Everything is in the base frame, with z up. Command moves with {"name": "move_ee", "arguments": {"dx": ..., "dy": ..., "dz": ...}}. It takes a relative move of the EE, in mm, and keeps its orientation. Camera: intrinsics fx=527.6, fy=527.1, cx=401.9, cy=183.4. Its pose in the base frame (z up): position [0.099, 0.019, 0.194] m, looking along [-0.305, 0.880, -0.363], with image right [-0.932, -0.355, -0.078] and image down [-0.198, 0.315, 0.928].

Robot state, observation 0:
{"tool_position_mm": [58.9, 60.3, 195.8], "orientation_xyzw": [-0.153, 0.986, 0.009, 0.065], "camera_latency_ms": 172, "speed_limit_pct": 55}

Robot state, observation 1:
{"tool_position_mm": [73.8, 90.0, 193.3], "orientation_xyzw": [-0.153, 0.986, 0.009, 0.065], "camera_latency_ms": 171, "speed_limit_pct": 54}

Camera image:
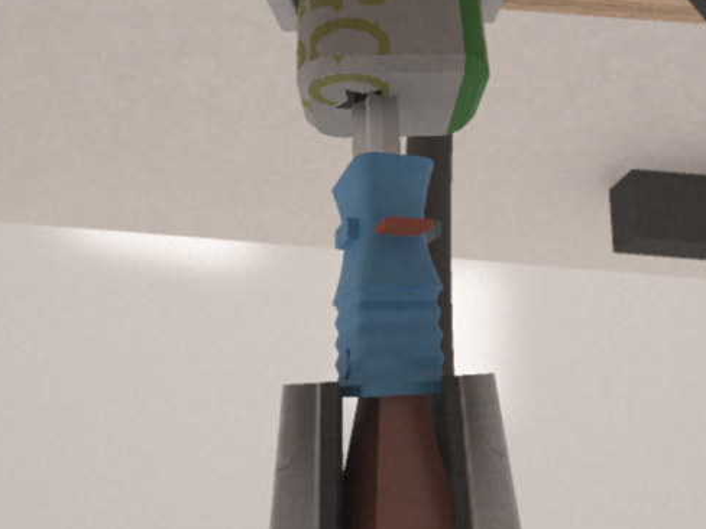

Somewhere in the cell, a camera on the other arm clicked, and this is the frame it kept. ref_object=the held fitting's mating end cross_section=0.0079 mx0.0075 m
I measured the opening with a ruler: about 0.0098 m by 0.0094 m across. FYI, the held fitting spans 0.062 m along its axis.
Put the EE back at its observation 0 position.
{"name": "move_ee", "arguments": {"dx": -14.9, "dy": -29.7, "dz": 2.5}}
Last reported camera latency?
171 ms
